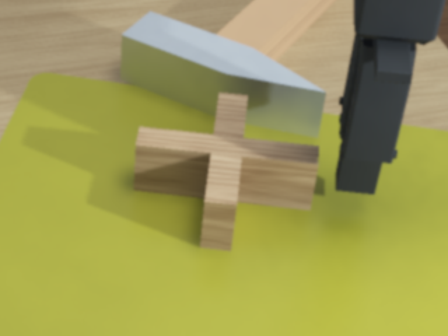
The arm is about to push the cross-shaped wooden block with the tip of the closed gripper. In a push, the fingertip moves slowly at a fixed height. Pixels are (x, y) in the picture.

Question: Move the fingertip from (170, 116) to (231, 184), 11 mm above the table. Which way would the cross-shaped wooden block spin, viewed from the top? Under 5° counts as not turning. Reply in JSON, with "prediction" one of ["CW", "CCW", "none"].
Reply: {"prediction": "none"}
